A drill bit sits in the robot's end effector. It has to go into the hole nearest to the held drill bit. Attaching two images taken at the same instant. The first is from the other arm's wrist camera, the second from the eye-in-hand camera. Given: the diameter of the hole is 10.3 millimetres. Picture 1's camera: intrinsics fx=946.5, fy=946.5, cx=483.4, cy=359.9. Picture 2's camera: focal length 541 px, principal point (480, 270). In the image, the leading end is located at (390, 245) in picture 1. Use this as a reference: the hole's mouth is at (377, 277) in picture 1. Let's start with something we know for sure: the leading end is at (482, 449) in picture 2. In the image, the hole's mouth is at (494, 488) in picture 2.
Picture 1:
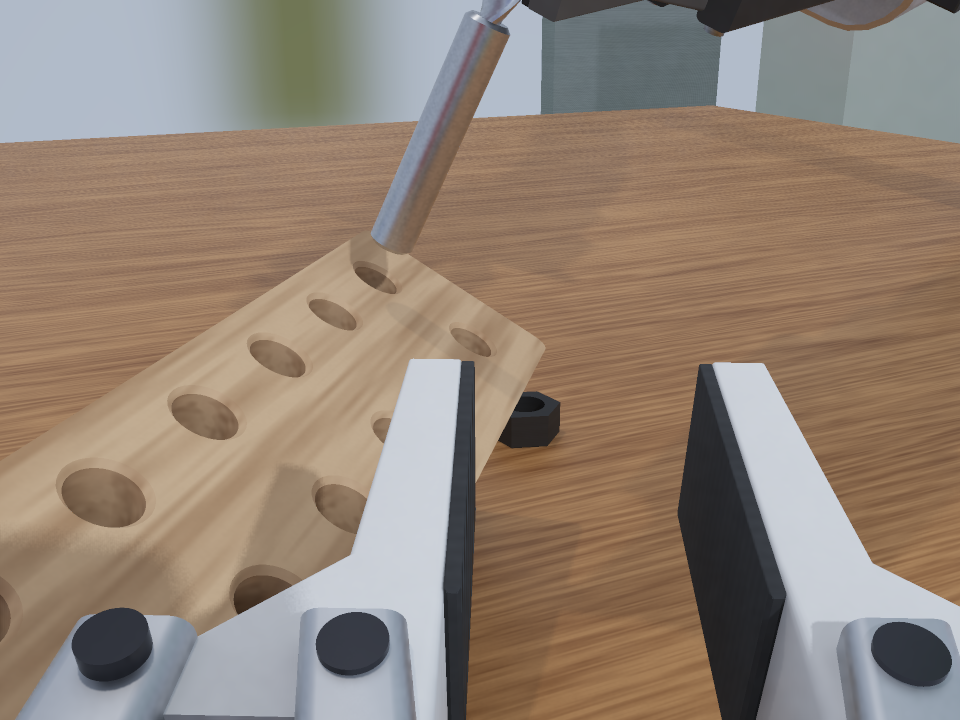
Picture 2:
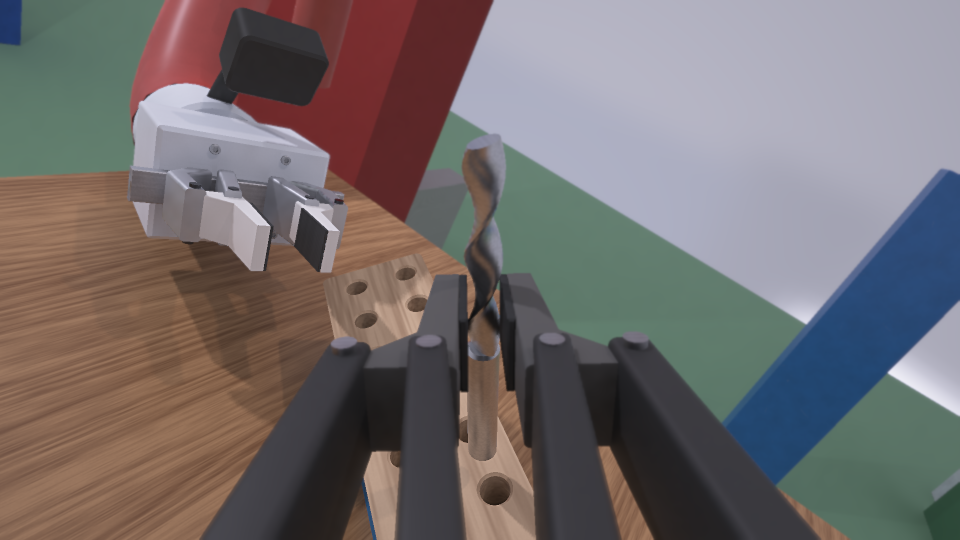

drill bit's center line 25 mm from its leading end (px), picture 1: (438, 136)
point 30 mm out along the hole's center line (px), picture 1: (441, 162)
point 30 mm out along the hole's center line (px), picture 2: (487, 436)
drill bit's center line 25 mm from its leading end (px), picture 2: (482, 402)
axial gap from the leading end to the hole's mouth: 11.3 mm
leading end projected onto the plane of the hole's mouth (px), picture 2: (485, 468)
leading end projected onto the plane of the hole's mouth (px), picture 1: (366, 288)
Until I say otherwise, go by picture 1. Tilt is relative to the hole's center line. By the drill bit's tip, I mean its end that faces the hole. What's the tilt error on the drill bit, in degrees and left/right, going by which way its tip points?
5° right
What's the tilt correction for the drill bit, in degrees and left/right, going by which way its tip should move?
5° left
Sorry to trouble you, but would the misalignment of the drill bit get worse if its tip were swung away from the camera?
No
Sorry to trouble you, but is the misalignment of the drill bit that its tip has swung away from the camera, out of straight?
No
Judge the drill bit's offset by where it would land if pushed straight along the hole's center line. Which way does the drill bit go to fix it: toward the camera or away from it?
Away from the camera, 8.2 mm.
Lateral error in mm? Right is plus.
-1.0 mm
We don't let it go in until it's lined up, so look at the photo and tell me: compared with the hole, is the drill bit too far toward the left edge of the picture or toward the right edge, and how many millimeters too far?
Toward the left edge, 1.0 mm
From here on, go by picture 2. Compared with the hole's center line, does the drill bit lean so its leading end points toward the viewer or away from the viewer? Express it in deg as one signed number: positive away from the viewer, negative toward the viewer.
0
